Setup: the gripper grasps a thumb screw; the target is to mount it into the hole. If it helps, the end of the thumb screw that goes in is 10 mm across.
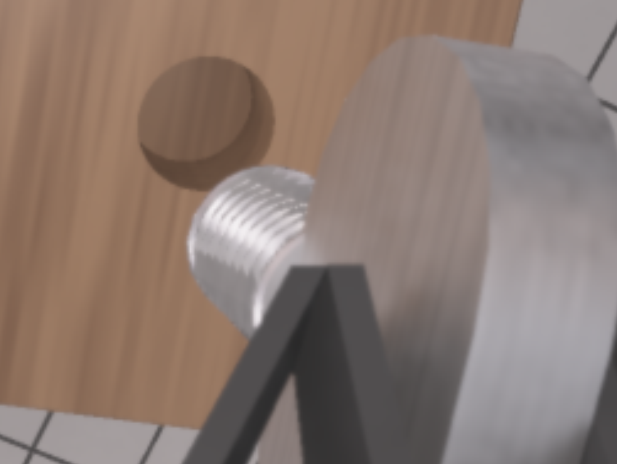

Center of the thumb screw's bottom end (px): x=263, y=240
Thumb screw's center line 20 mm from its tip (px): x=375, y=336
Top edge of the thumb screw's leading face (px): x=266, y=164
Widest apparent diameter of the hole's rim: 139 px
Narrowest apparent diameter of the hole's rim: 132 px
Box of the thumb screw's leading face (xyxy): [187, 164, 337, 313]
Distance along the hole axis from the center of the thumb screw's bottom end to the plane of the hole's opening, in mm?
Hard to tell when looking along the axis: roughly 18 to 32 mm. A side view would settle it.
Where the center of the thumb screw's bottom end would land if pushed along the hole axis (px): x=196, y=140
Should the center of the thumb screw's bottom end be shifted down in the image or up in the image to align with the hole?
Up
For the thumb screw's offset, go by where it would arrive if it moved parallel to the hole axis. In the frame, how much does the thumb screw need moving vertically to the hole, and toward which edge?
1 mm, toward the top edge
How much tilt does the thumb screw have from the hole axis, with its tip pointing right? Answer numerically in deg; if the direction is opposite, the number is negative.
-6
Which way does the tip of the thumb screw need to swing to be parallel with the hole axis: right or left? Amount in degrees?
6° right
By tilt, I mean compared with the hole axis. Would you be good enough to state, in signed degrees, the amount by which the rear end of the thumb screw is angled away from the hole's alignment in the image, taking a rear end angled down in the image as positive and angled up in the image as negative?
-2°
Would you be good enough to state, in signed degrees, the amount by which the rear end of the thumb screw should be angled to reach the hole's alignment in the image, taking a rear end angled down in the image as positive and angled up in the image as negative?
+2°
